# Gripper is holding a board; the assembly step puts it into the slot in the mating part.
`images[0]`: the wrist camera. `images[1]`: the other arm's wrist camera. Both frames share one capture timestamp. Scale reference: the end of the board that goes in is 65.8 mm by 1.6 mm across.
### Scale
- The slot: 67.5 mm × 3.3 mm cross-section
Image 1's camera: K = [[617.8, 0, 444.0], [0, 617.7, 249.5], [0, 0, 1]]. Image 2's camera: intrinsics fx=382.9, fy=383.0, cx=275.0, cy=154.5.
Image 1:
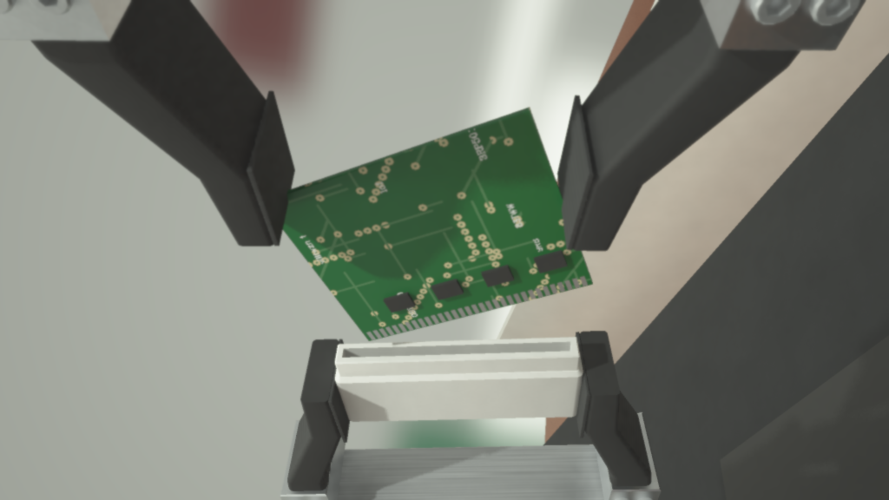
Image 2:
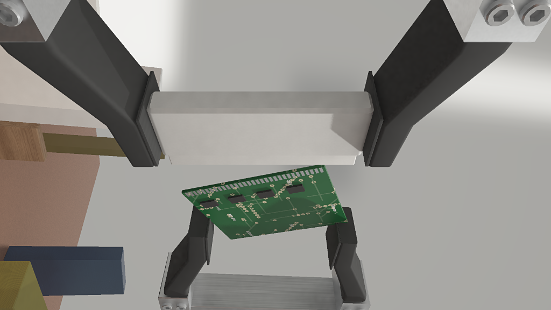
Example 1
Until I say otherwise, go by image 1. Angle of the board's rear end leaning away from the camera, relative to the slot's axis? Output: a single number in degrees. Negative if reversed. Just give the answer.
3

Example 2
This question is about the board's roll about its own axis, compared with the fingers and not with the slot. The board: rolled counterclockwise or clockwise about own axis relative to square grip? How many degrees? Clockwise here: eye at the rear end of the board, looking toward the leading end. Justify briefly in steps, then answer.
Across its leading end, its midline runs from (373, 338) to (588, 283)
Square in the fingers, that would run from (373, 340) to (588, 282)
So it's rolled about 1° clockwise
Answer: 1° clockwise

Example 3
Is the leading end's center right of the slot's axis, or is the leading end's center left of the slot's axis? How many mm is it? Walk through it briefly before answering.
Leading end at (475, 312), slot at (455, 349)
Gap along the axis ≈ 15.8 mm
Pushed straight in, it lands at (477, 347)
Its miss has a component of 21.6 px right
Scale that way ≈ 3.4 px/mm
Offset = 21.6 / 3.4 = 6.4 mm
Answer: 6.4 mm right

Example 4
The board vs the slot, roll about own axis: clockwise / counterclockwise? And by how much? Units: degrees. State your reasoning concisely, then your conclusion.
Across its leading end, its midline runs from (373, 338) to (588, 283)
Matched to the slot, that would run from (373, 338) to (588, 283)
So it's rolled about 0°
Answer: 0°

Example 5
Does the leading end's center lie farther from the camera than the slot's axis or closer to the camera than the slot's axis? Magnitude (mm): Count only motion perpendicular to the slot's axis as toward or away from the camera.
0.4 mm farther

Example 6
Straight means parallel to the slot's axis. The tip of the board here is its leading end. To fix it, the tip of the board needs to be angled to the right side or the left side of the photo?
It needs to be angled to the left side.

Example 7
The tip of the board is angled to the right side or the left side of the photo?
It is angled to the right side.
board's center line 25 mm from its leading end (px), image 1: (440, 250)
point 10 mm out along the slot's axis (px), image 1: (453, 328)
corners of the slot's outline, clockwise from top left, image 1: (343, 348), (571, 341), (572, 350), (341, 357)
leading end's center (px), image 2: (249, 178)
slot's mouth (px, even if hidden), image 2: (262, 157)
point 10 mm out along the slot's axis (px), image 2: (263, 172)
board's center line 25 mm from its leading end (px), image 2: (268, 205)
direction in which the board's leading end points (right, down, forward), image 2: [-0.32, -0.55, -0.77]
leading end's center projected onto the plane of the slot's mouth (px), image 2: (247, 156)

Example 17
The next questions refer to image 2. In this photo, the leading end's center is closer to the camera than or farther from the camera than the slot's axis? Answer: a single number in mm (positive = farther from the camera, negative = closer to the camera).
1.3

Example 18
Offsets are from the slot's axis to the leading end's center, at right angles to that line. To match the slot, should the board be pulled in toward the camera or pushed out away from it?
Pulled in

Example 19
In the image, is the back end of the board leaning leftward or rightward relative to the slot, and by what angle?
Rightward, 19°

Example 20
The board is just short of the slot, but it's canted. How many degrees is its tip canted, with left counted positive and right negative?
+19°
